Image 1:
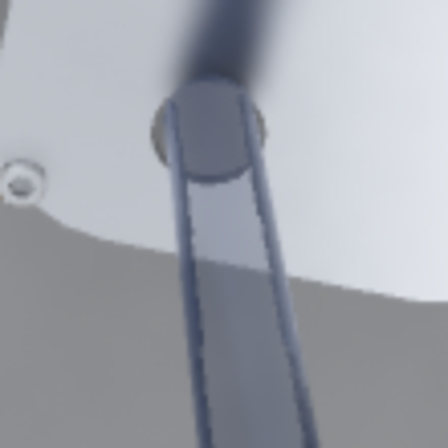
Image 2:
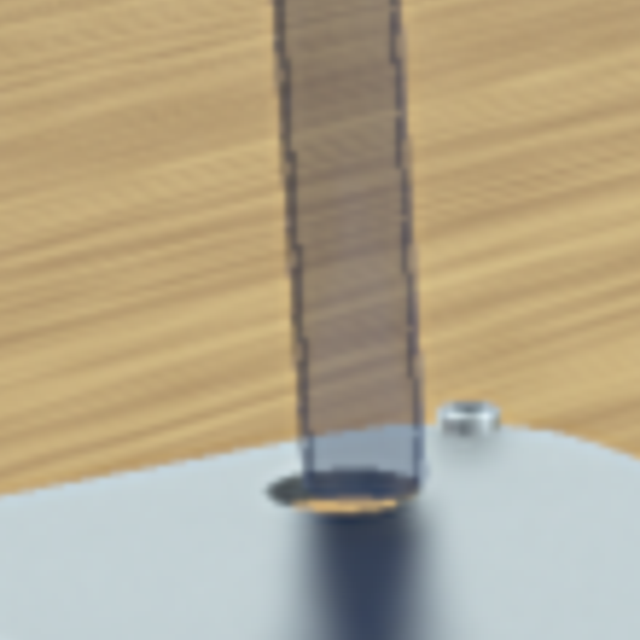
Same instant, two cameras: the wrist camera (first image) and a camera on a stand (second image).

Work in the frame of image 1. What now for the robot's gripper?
Tilt the held tube's tail end 5.0° left and 3.9° away from the camera, pivoting on its tip. Shift the held tube 2.7 mm away from the camera. Then slide it straight in.
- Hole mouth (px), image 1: (208, 133)
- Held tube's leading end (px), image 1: (209, 117)
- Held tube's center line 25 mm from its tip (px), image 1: (222, 206)
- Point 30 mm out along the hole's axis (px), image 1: (197, 259)
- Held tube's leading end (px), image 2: (364, 479)
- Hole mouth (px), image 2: (343, 489)
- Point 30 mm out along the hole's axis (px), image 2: (331, 137)
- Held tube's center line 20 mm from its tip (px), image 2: (351, 252)
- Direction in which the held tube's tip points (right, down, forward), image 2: [0.03, 0.91, 0.42]
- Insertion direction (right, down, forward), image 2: [0.01, 0.95, 0.32]
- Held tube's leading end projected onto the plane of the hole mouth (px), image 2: (365, 495)
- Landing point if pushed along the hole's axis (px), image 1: (209, 112)
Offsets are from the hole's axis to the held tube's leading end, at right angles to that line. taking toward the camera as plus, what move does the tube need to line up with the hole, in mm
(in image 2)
-2.1 mm
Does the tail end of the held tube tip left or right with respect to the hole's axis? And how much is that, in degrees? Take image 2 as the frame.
1.4° left
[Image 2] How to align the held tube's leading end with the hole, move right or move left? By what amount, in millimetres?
1.8 mm left
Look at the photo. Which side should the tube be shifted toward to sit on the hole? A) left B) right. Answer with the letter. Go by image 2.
A
